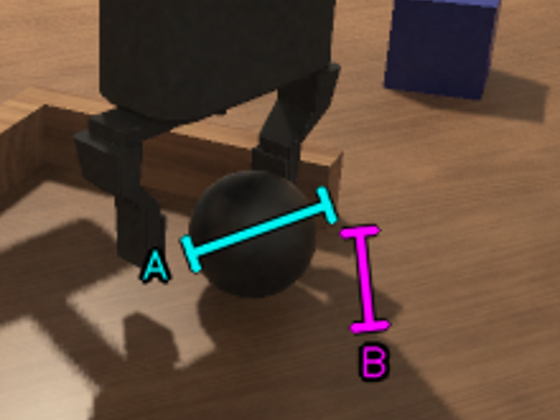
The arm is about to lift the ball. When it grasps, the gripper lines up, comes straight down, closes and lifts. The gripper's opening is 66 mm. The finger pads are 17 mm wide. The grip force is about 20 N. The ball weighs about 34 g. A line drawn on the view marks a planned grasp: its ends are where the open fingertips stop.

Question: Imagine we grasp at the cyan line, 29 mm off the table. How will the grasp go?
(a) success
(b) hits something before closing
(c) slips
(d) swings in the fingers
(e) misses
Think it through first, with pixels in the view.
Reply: Open fingertips: (191, 253) and (327, 205)
Way in: clear.
The fingers overlap it by 19 mm from their tips.
Width at the pads: 45 mm
Once gripped, the pads press on it about 10° from head-on.
Weight: about 34 g
Center of mass: (252, 234), 5 mm horizontally from the middle of where it's gripped
The pads can hold that.
Answer: a
